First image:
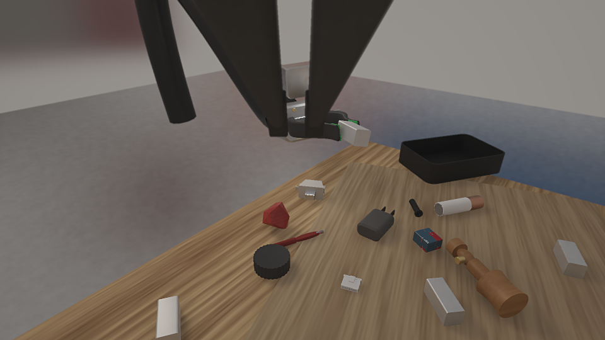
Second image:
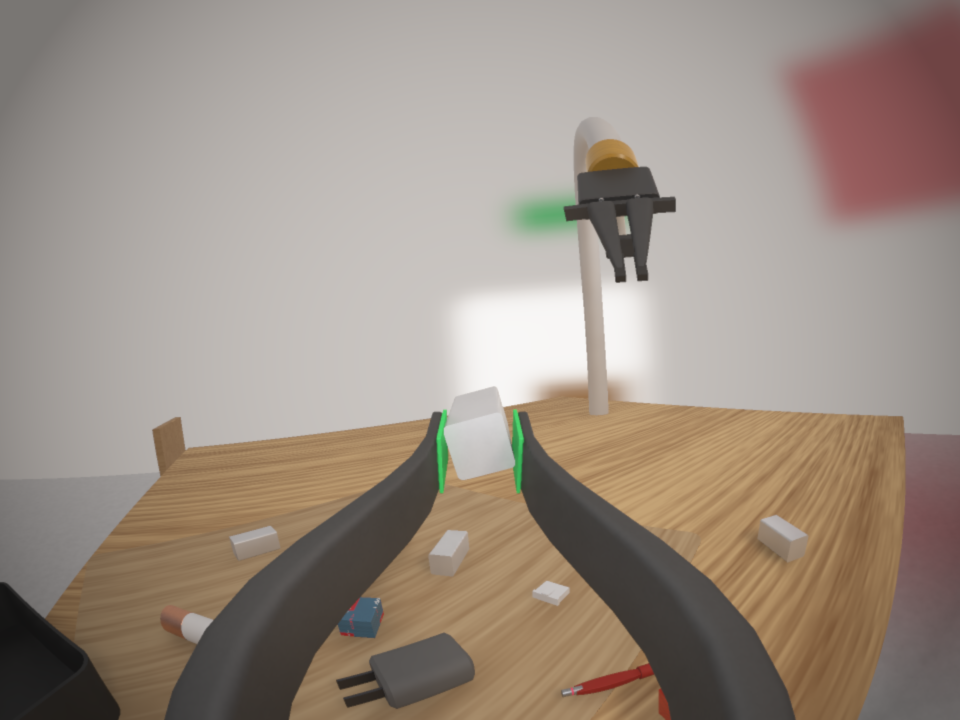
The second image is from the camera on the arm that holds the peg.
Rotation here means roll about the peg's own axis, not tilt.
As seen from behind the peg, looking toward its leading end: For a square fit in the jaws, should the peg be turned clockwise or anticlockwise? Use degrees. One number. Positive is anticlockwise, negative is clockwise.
-16

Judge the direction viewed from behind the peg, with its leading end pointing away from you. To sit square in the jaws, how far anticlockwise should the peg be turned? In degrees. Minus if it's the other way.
-16

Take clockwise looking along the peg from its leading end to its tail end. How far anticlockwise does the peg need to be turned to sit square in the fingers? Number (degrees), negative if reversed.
16

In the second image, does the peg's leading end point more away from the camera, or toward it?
away
